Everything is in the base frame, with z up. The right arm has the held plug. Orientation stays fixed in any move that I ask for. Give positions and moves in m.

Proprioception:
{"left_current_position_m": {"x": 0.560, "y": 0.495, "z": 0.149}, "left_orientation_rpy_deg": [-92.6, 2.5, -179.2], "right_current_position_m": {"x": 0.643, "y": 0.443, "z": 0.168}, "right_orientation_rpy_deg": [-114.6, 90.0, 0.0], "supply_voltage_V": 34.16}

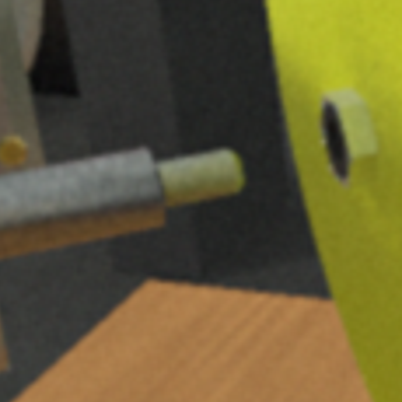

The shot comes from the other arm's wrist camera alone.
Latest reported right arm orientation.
[-114.6, 90.0, 0.0]
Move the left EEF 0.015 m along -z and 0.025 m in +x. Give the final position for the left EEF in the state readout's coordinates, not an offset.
{"x": 0.585, "y": 0.495, "z": 0.134}
